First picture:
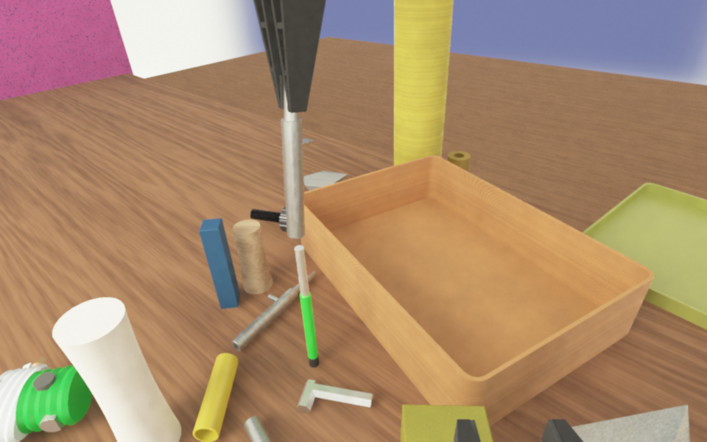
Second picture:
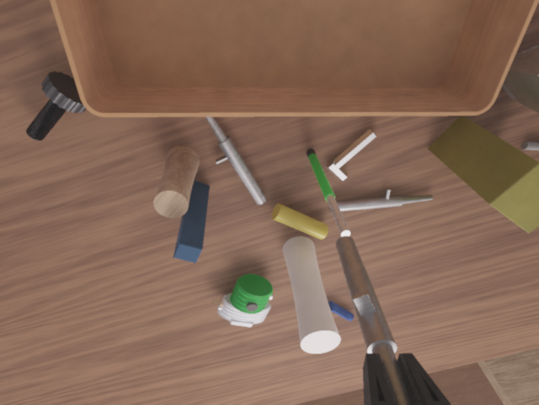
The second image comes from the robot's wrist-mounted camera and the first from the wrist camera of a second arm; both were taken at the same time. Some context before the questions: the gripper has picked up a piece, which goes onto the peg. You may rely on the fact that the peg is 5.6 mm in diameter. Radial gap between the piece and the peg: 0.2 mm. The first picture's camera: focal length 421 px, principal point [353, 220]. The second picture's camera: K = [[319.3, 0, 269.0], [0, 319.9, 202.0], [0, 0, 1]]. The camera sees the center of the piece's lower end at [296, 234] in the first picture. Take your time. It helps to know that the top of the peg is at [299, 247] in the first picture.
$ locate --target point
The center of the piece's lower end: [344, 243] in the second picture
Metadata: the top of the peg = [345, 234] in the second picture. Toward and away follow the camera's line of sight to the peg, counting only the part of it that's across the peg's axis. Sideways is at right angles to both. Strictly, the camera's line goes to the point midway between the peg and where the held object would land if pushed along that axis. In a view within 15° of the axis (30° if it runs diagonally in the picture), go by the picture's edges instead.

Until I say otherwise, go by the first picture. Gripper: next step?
Swing the piece's back end 5 deg to the left and 7 deg nearer to the camera, pivoting on its leading end. Shift the piece 0.8 mm to the right and 2.8 mm nearer to the camera. Then guide it straight on.

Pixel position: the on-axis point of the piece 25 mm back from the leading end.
[294, 196]

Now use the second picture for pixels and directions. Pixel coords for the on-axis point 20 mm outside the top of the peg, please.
[356, 258]

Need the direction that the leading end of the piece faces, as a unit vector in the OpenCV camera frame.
[0.00, -0.48, 0.88]

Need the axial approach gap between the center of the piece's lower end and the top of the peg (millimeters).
8.0

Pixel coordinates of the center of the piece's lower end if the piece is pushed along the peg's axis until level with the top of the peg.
[341, 234]

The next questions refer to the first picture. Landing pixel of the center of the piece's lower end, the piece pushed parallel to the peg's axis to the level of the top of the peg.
[297, 245]

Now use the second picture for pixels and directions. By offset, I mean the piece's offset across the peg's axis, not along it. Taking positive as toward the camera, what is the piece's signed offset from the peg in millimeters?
+1.4 mm

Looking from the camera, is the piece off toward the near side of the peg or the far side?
Near side
